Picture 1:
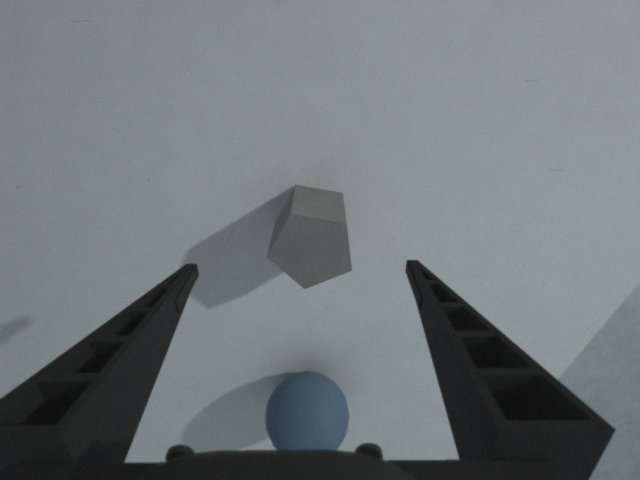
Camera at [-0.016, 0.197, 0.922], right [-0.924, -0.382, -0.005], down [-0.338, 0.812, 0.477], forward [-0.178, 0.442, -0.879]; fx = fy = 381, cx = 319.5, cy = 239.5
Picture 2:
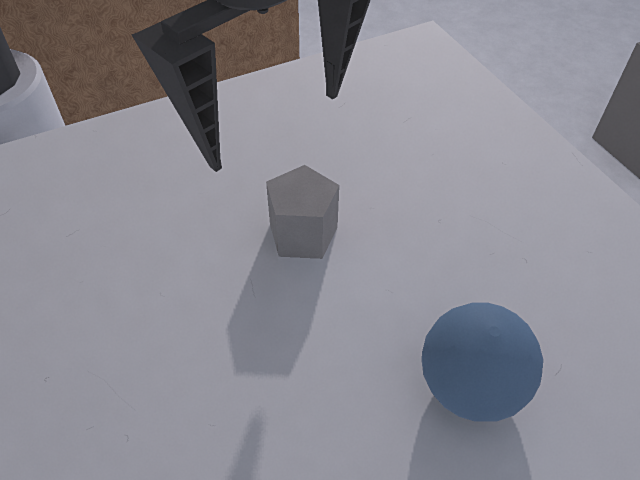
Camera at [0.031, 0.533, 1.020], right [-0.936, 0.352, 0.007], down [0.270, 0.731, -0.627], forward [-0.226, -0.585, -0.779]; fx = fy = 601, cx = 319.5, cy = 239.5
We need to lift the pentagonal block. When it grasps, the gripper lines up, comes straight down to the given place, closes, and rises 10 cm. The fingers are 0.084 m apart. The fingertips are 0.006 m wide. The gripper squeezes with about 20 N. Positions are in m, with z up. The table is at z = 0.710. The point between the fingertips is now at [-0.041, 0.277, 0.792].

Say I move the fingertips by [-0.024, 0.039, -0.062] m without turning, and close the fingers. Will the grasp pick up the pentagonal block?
No.

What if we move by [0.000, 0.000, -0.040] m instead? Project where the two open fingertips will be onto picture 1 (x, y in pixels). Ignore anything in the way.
[221, 225] and [390, 222]
